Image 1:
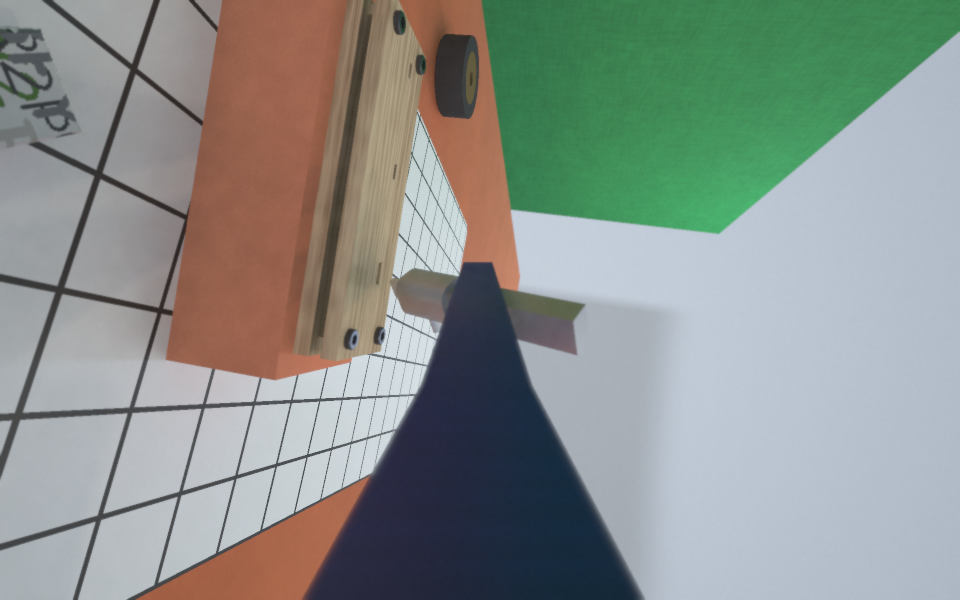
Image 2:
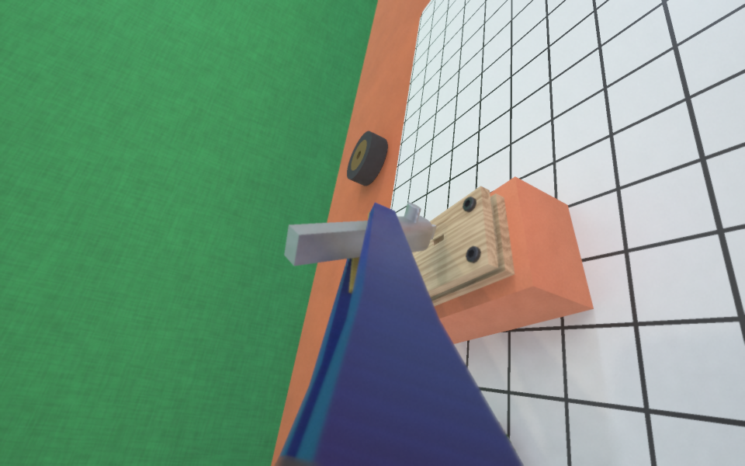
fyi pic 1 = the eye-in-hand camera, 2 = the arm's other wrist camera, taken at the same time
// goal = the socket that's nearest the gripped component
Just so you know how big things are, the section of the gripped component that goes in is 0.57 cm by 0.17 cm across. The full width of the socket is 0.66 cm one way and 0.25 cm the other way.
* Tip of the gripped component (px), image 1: [393, 287]
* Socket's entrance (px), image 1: [379, 273]
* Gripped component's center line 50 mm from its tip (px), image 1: [541, 320]
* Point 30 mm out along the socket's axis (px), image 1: [477, 287]
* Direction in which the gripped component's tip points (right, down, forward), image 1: [-0.80, -0.18, 0.57]
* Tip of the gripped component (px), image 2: [433, 231]
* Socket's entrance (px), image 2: [438, 239]
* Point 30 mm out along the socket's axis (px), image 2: [374, 214]
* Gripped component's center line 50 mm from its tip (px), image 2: [322, 242]
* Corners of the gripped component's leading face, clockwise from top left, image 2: [434, 224], [437, 226], [432, 239], [429, 237]
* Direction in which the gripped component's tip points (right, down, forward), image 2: [0.78, -0.07, 0.63]
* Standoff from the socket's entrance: 5.1 mm
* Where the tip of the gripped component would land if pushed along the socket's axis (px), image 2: [443, 235]
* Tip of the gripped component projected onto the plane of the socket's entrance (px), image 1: [377, 284]

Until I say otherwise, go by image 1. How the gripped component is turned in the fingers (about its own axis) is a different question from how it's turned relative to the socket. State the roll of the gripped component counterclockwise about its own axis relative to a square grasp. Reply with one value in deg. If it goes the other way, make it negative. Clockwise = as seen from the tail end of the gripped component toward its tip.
11.7

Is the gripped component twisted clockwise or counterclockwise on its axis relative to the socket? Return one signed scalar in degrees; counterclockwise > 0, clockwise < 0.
40.9

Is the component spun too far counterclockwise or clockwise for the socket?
Counterclockwise

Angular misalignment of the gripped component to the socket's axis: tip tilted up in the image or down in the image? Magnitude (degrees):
Up, 2.9°

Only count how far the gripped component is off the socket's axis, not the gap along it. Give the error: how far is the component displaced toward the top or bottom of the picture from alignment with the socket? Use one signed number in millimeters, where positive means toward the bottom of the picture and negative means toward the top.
+3.5 mm

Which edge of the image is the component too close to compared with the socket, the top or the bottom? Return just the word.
bottom

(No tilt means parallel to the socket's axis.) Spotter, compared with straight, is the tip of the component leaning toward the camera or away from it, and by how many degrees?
Away from the camera, 26.2°

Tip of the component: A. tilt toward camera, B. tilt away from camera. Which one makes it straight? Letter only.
A
